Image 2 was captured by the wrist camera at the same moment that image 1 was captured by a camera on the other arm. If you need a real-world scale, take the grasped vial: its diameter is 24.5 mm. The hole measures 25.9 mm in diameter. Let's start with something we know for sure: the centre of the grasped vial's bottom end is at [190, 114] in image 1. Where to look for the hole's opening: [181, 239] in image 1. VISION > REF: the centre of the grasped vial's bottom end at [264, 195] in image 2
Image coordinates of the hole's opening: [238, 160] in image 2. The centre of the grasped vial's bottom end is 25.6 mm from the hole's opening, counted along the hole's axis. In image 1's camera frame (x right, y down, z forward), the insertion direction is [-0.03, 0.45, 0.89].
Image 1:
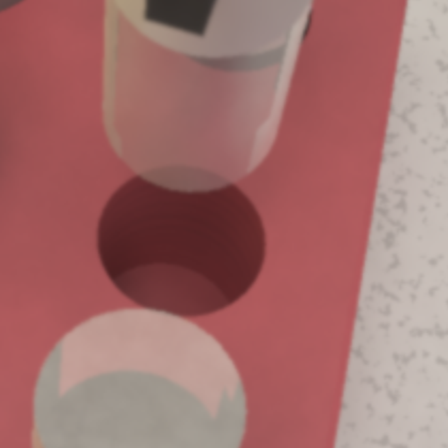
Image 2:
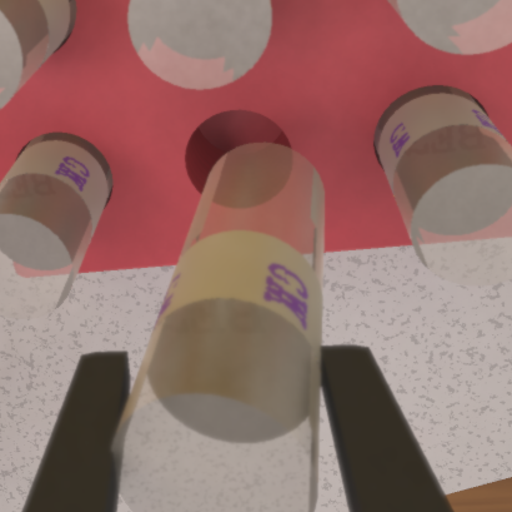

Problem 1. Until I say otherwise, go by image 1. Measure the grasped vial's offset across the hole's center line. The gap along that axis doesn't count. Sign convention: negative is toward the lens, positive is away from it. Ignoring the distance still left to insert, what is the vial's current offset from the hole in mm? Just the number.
6.3
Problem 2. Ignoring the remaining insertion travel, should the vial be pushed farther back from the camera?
No.
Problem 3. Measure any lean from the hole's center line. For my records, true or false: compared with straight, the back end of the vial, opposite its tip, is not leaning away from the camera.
True
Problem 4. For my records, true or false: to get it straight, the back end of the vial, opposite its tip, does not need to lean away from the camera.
False
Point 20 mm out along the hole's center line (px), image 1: [194, 175]
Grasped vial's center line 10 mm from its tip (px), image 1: [195, 80]
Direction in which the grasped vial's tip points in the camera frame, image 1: [0.01, 0.37, 0.93]
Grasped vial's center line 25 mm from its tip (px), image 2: [253, 255]
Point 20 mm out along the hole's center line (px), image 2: [236, 196]
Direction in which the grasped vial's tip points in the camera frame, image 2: [0.24, -0.37, 0.90]
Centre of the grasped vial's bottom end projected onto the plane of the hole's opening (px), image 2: [263, 148]
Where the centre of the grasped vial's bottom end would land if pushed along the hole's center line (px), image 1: [174, 201]
